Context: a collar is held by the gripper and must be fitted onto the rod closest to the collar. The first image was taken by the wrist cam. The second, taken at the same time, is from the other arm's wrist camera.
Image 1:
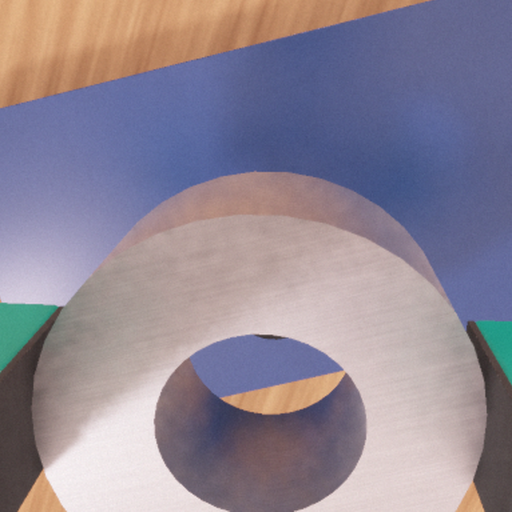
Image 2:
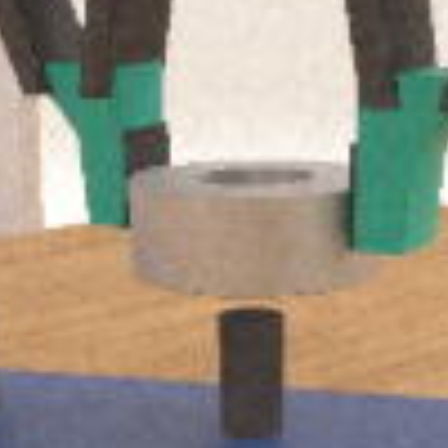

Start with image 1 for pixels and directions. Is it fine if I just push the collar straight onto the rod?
Yes. It's lined up and straight, so push it straight on.
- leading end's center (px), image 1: [270, 342]
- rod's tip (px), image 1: [273, 301]
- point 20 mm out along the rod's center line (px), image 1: [265, 374]
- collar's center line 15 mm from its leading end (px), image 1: [263, 409]
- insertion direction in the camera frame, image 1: [-0.01, -0.26, 0.96]
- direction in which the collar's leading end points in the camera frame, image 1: [-0.01, -0.26, 0.96]
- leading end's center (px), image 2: [255, 268]
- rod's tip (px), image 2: [250, 315]
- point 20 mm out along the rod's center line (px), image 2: [250, 216]
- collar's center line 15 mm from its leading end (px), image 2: [254, 194]
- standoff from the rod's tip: 0.91 cm
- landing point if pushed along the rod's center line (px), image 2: [255, 313]
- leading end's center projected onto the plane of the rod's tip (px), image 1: [274, 312]
